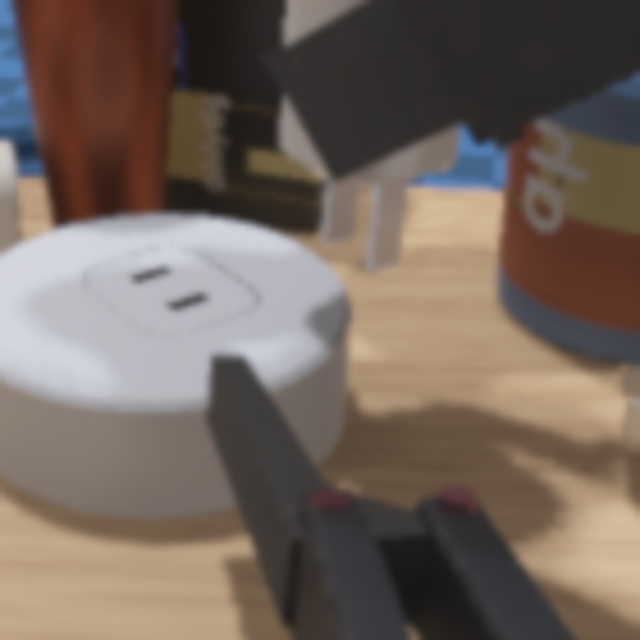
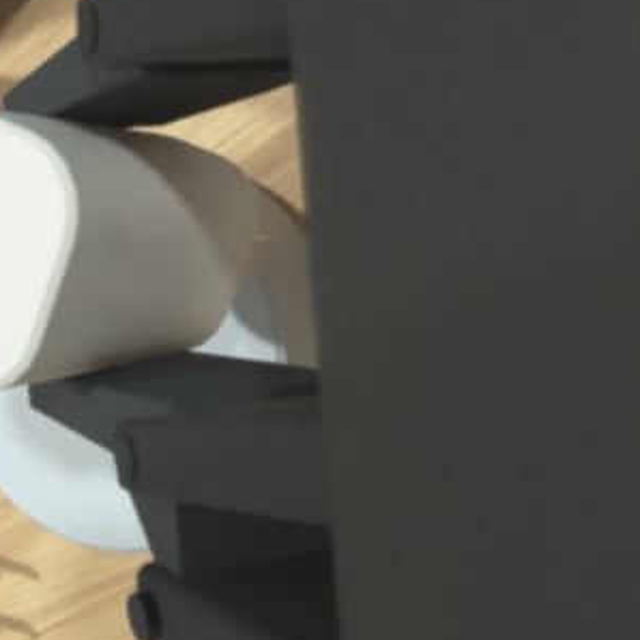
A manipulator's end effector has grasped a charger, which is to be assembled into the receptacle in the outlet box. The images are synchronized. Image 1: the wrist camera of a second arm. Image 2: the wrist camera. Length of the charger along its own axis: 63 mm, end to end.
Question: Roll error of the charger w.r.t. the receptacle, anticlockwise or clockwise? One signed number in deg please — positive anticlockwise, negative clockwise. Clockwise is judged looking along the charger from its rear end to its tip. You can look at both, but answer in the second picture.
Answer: -1

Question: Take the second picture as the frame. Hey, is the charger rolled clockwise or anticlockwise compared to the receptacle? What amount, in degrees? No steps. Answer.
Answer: clockwise, 1°

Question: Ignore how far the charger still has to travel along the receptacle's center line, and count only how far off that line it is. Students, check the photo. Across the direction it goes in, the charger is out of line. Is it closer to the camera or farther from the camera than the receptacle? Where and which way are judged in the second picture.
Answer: Closer

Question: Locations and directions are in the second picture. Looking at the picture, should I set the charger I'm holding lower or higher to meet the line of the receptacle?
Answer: lower

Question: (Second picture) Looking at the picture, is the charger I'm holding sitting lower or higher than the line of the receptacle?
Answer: higher

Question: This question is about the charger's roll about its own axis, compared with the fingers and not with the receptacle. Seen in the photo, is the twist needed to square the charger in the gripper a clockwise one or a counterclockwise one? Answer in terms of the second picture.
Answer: It's a counterclockwise twist.

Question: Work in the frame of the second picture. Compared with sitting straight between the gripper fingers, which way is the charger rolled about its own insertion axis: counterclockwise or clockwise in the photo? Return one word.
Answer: clockwise

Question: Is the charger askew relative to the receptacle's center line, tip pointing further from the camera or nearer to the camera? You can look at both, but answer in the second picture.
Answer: further
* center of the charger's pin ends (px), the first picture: (359, 254)
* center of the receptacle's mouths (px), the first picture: (169, 287)
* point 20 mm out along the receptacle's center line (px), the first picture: (166, 186)
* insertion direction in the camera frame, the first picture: [0.08, 0.85, 0.52]
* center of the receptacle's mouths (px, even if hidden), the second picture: (91, 329)
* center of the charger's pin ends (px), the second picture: (223, 240)
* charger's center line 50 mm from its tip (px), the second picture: (33, 246)
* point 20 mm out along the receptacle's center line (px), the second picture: (22, 345)
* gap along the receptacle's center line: 9.0 mm
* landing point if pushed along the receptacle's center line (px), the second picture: (249, 237)
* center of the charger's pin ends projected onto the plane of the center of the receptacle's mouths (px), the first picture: (357, 299)

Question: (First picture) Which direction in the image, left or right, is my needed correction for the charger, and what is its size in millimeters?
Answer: Left, 34.1 mm

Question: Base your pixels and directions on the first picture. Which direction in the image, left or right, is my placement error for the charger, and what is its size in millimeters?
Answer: Right, 34.1 mm

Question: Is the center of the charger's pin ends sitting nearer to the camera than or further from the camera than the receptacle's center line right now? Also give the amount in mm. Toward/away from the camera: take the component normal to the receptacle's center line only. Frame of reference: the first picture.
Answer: nearer, 3.2 mm
